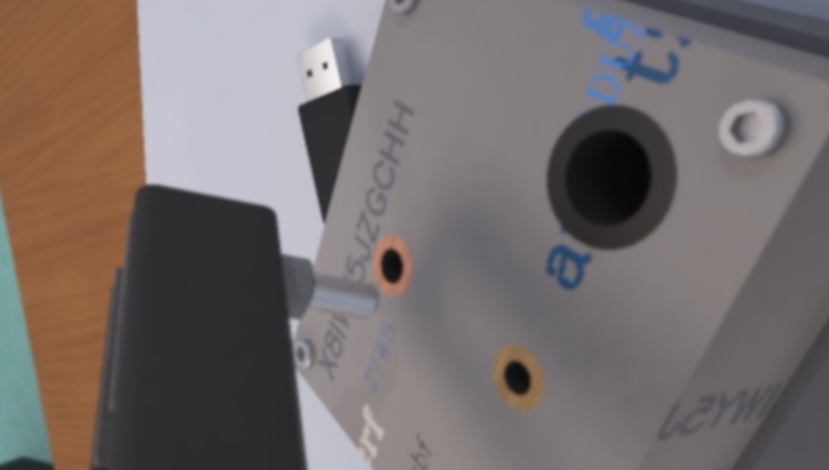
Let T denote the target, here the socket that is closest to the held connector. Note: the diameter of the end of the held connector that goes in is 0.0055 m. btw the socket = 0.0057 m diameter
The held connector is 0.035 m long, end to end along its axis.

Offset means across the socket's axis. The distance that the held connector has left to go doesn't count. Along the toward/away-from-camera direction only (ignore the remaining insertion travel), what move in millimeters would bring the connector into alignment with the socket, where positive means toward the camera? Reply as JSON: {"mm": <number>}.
{"mm": -5}
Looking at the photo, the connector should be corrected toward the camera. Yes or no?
No
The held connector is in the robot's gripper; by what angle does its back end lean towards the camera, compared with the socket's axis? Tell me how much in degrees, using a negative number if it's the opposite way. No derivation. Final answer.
-12.9
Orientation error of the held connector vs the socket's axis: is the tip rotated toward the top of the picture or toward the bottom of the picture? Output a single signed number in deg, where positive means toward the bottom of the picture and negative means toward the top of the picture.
13.9
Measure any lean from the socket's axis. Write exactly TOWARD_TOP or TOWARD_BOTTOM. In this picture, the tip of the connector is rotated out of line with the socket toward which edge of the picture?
TOWARD_BOTTOM
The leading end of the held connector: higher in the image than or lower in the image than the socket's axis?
Lower
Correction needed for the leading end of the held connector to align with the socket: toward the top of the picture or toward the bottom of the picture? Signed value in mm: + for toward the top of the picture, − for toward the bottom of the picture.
5
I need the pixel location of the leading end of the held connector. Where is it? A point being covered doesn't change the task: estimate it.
[373, 301]
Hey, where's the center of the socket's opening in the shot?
[391, 266]
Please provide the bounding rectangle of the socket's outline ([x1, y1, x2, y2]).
[380, 248, 403, 284]
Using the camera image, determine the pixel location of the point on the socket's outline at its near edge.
[403, 264]
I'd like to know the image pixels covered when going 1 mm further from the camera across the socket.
4.0
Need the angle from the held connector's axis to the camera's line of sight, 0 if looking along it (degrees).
66.9
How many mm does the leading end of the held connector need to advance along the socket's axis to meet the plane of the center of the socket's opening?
8 mm
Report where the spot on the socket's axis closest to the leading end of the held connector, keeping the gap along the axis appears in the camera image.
[350, 268]
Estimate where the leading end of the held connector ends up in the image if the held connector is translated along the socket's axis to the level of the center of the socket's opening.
[416, 298]
